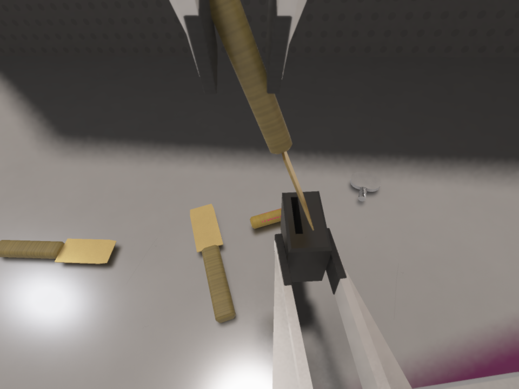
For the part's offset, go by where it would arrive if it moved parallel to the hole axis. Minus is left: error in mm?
8.2 mm
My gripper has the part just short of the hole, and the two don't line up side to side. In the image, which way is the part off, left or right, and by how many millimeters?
Right, 8.2 mm
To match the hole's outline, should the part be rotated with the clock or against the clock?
with
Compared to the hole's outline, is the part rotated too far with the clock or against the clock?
against
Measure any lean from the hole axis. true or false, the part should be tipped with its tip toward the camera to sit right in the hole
false
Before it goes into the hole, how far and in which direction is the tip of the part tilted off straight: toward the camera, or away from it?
5° toward the camera
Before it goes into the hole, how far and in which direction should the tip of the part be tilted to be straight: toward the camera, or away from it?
5° away from the camera
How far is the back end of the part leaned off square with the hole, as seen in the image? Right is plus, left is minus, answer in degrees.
-21°
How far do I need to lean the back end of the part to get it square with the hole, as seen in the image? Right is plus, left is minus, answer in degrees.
21°
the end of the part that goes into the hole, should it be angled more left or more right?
left
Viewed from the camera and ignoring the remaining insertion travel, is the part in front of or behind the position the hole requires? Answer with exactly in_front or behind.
in_front
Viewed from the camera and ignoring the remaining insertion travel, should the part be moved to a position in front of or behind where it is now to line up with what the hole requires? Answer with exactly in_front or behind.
behind
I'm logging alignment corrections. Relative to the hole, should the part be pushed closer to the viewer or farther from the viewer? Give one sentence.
It should be pushed farther from the viewer.
